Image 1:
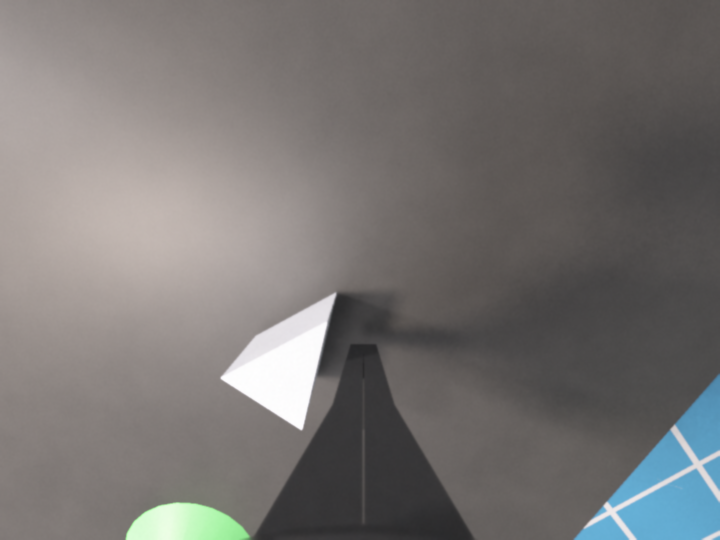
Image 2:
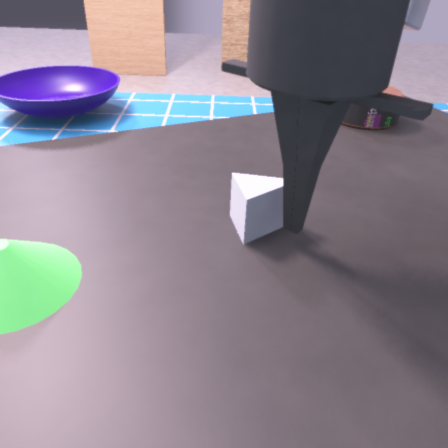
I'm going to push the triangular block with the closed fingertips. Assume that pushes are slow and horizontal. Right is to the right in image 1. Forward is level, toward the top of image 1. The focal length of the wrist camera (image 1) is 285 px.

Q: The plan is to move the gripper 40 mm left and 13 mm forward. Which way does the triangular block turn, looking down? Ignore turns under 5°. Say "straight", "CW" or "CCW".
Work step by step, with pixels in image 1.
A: The push goes from [363, 348] to [277, 321].
In image 1, it goes mostly left.
The center of mass is at [294, 354]. Projected to the push's height, it's at [297, 347].
The push's line passes above the center of mass.
Pushing left, above the center of mass, turns it counterclockwise.
Answer: CCW

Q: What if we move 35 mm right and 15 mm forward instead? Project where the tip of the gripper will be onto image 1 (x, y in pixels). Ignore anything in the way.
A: [440, 319]

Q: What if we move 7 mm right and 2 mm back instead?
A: [378, 351]

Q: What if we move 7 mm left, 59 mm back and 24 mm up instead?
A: [346, 500]
